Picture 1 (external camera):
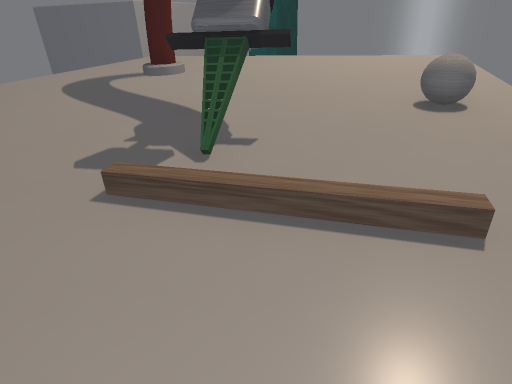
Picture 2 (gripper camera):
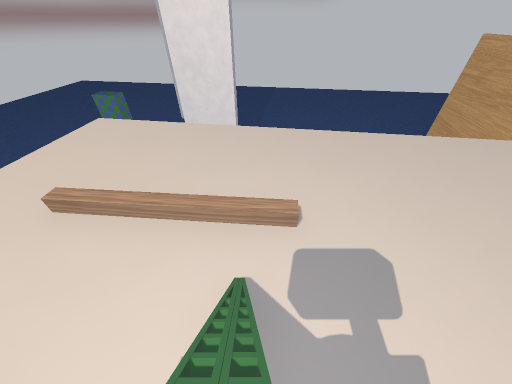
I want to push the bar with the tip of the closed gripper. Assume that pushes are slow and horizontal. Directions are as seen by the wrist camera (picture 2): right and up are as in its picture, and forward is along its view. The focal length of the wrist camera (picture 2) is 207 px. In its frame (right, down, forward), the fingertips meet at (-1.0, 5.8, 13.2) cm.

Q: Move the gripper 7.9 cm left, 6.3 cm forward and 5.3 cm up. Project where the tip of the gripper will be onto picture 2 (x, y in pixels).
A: (160, 197)

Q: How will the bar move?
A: It slides along with almost no turn.

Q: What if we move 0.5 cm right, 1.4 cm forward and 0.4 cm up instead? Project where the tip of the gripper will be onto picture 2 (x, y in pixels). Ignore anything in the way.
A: (247, 269)
